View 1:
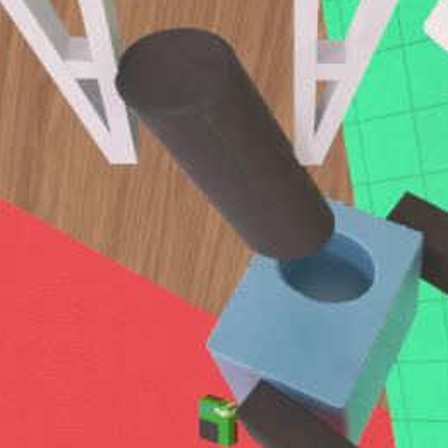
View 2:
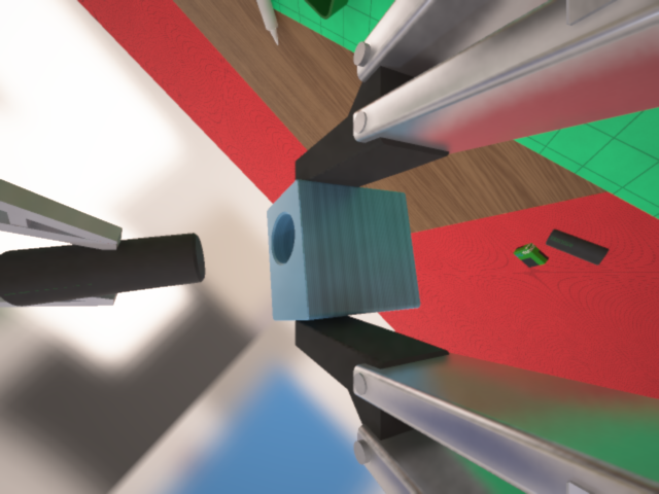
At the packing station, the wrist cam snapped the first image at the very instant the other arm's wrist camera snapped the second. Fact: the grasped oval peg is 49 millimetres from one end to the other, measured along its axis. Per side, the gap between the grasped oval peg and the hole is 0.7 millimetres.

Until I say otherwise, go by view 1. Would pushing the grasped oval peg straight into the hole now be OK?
No. Tilt the grasped oval peg's tail end 14° right and 4° toward the camera, pivoting on its tip. Turn it 2° counterclockwise, as seen from its tail end. Move the grasped oval peg 6.6 mm right and 2.6 mm away from the camera. Then slide it straight in.
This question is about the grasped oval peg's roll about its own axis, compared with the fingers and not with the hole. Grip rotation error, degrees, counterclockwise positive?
-28°
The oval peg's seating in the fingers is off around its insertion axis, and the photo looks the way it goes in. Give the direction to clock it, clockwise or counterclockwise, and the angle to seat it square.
counterclockwise, 28°
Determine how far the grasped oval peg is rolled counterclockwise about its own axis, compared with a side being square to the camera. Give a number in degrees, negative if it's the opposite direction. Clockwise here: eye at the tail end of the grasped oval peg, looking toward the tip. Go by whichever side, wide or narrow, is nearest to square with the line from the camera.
30
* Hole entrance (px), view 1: (325, 263)
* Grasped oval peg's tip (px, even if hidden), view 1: (285, 223)
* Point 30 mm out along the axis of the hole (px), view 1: (315, 197)
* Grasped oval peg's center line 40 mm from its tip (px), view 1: (196, 102)
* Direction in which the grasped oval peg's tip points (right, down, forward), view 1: [0.33, 0.44, 0.83]
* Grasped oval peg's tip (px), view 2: (200, 257)
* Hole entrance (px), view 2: (281, 238)
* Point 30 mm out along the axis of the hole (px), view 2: (190, 236)
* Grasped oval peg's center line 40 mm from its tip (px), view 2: (53, 274)
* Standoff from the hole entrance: 26.8 mm
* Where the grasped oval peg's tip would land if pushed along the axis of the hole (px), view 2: (279, 257)
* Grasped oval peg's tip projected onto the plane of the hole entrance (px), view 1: (298, 279)
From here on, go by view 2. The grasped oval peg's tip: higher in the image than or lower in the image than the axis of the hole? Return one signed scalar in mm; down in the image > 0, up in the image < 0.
6.6
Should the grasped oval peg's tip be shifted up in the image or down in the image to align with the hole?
Up
